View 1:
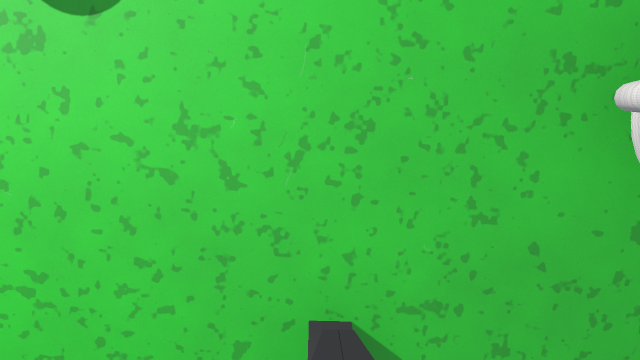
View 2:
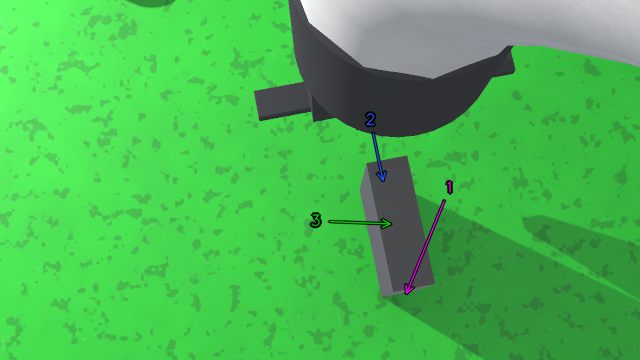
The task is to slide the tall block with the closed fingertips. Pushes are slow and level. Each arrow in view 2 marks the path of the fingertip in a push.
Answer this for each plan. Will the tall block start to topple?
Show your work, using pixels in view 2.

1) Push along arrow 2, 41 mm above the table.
Center of mass: (393, 231)
Path: (373, 133) to (382, 180)
The push is 41 mm up, and the edge of the base is 31 mm past the center of mass.
Tipping takes table friction over about 0.8, and most tables have less.
Answer: No
